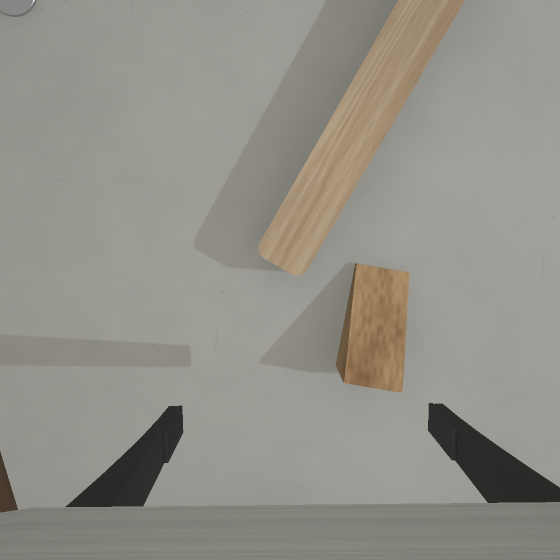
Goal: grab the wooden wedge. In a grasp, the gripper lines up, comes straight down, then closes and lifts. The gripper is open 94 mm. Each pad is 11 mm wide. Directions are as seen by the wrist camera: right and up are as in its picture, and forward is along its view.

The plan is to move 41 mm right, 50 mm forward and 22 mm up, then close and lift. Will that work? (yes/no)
yes

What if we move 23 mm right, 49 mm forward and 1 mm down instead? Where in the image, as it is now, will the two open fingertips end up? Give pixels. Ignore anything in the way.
(252, 385) and (436, 383)

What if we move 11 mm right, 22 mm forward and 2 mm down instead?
(221, 405) and (434, 403)

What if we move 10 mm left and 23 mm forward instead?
(173, 400) and (385, 398)
